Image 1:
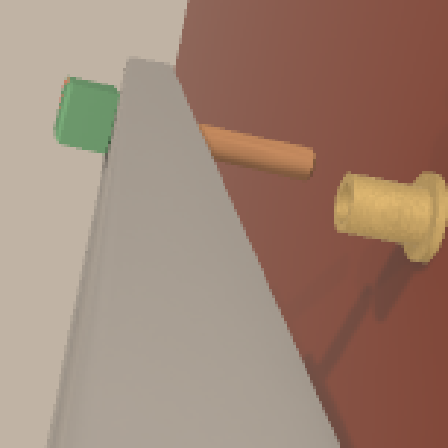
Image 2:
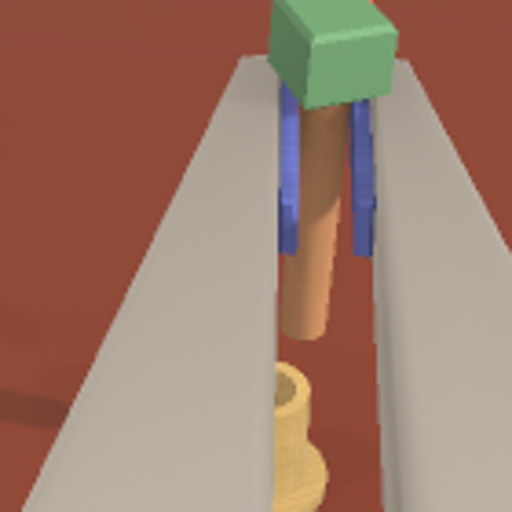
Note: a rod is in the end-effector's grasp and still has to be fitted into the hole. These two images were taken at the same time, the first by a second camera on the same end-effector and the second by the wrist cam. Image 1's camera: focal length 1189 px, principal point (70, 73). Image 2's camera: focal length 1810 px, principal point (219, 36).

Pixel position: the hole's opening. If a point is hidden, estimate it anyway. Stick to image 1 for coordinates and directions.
(344, 202)

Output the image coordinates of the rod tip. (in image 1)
(311, 165)

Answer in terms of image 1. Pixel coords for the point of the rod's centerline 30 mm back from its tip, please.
(87, 114)

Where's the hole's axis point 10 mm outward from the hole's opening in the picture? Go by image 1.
(269, 188)

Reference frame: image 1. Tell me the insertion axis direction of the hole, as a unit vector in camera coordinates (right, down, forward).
[0.98, 0.19, 0.07]

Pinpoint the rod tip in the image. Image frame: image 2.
(301, 328)

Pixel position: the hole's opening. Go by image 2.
(267, 388)

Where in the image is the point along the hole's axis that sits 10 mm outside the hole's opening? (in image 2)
(271, 302)

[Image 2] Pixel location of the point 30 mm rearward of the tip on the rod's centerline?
(331, 46)

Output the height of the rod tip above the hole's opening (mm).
4.9 mm

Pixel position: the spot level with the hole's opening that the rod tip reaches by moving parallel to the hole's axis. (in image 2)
(299, 370)

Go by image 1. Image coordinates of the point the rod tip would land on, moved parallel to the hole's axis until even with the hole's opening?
(347, 172)

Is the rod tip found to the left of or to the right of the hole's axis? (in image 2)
right

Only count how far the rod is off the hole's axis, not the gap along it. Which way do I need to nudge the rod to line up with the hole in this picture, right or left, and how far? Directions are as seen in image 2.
Left, 2.8 mm

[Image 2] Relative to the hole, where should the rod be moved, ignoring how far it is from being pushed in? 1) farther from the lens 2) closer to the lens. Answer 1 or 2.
2

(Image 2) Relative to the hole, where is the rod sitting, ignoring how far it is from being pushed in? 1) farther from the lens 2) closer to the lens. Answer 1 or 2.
1
